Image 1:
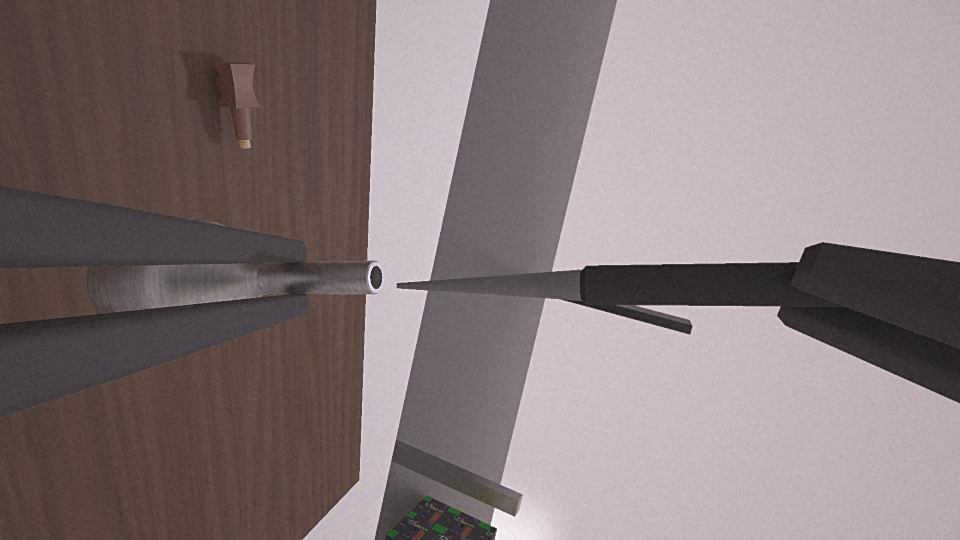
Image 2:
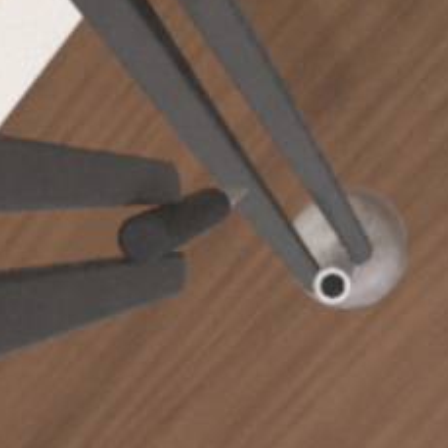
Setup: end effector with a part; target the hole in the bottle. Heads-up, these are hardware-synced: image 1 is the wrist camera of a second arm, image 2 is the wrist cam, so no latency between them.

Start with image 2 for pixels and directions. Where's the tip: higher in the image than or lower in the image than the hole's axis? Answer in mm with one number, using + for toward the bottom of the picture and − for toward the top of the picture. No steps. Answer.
-29.7
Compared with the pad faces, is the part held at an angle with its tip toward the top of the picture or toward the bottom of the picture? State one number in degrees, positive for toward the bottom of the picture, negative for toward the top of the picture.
-5
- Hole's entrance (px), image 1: (376, 277)
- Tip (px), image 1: (397, 285)
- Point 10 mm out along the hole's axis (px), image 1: (405, 277)
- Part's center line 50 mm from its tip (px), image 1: (636, 284)
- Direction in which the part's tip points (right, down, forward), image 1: [-0.95, 0.01, 0.30]
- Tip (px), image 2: (245, 189)
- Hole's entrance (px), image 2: (332, 285)
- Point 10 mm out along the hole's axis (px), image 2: (329, 292)
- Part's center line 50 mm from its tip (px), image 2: (201, 210)
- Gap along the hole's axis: 25.6 mm
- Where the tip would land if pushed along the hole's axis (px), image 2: (261, 181)
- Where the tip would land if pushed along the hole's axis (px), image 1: (300, 286)
